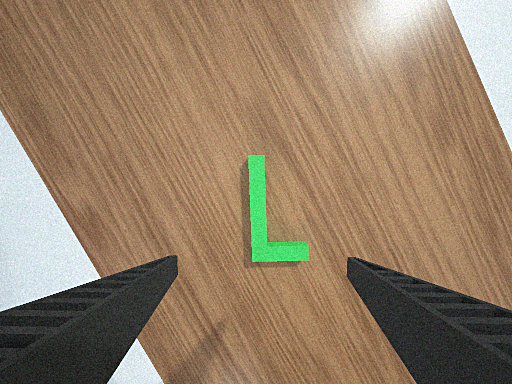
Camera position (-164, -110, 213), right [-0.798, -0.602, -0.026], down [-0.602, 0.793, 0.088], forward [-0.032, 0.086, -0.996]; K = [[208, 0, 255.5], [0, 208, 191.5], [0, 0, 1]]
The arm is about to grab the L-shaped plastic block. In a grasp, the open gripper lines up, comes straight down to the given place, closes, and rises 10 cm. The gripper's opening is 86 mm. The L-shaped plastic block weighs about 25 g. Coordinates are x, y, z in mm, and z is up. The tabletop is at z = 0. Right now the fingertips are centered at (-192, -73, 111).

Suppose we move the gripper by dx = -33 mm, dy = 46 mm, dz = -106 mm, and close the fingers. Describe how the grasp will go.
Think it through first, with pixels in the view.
Open fingertips: (219, 272) and (301, 273)
Their height above the table: 6 mm
Way in: clear.
Between the pads: nothing. They close 10 mm to the side of it.
Answer: The fingers miss it, and close on air.

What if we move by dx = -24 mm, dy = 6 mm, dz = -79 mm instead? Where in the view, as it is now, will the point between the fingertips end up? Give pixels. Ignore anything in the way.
(279, 247)

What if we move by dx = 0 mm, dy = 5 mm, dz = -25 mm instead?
(256, 254)

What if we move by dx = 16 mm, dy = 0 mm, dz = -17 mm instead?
(240, 236)

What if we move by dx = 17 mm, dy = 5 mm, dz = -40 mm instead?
(237, 231)

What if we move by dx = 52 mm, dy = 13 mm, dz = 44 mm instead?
(95, 259)

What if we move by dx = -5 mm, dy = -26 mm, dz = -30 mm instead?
(292, 219)

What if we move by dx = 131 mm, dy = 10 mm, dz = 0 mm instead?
(37, 123)
